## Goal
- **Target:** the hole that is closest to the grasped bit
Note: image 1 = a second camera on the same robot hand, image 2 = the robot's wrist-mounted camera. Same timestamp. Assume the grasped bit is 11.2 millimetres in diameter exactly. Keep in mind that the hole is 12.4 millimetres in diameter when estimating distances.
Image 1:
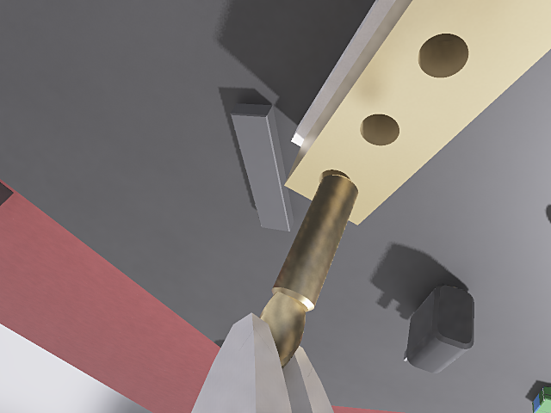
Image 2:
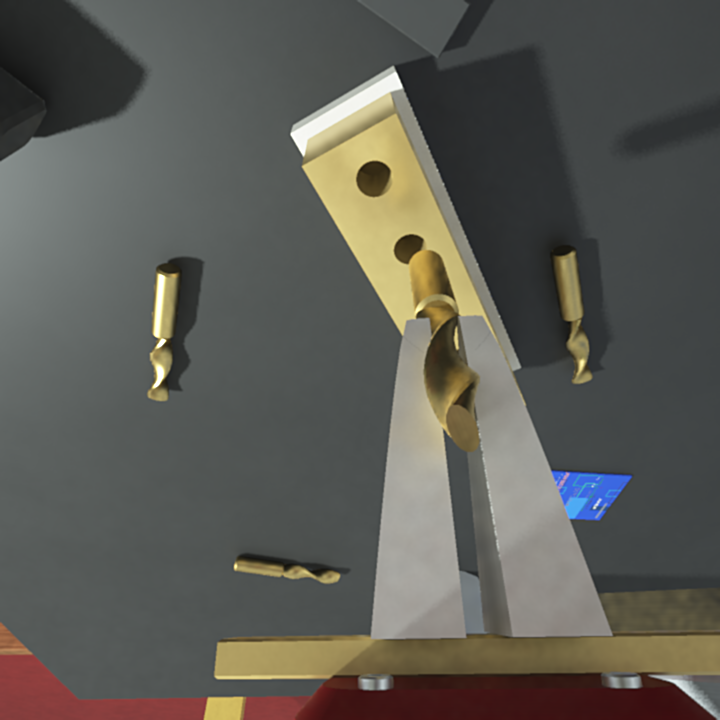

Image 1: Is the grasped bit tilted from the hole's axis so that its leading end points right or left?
right

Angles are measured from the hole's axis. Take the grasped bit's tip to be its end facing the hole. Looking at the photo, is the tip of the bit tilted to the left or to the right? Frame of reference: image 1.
To the right.

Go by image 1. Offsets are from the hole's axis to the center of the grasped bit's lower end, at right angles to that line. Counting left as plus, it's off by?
6.7 mm

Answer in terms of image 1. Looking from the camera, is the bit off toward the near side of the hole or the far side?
Far side

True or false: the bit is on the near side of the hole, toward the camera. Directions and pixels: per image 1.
False

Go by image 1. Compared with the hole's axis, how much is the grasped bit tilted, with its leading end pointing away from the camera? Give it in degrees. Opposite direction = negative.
-9

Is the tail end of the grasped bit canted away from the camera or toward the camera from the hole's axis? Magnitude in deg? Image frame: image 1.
away, 9°
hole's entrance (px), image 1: (379, 130)
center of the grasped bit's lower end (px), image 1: (340, 185)
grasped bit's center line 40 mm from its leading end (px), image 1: (287, 310)
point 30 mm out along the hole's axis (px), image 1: (362, 196)
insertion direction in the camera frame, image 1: [0.31, -0.72, 0.62]
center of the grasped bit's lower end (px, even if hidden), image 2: (426, 265)
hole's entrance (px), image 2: (410, 249)
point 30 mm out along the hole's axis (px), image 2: (419, 293)
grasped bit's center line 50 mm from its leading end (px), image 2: (442, 338)
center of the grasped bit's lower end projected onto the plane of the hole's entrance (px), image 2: (417, 231)
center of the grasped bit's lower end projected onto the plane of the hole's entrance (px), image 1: (356, 133)

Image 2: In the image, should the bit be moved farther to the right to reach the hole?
No

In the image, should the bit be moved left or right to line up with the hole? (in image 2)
Left
